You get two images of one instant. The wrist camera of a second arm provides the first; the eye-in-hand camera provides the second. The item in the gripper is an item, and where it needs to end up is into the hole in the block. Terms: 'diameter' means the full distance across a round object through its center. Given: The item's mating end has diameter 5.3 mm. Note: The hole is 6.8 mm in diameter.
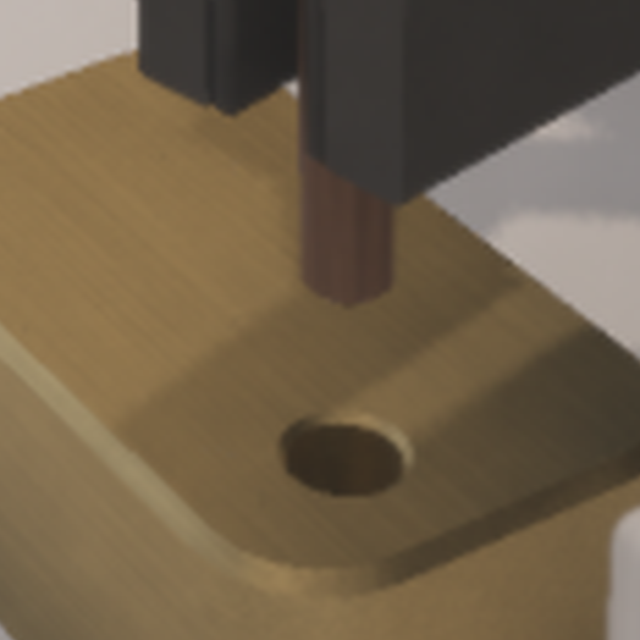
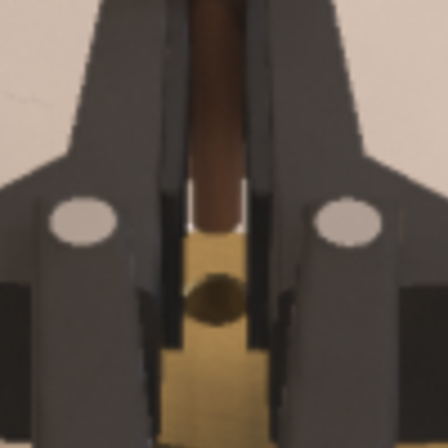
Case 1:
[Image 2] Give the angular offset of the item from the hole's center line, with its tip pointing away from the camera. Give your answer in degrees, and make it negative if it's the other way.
0
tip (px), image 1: [347, 284]
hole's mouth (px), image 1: [345, 453]
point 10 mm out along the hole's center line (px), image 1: [346, 315]
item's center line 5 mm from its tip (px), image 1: [347, 212]
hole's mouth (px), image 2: [216, 299]
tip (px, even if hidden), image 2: [215, 222]
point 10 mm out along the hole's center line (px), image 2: [216, 236]
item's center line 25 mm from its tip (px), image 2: [217, 34]
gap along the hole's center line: 1.22 cm
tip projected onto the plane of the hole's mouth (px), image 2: [216, 299]
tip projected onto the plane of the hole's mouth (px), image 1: [345, 453]
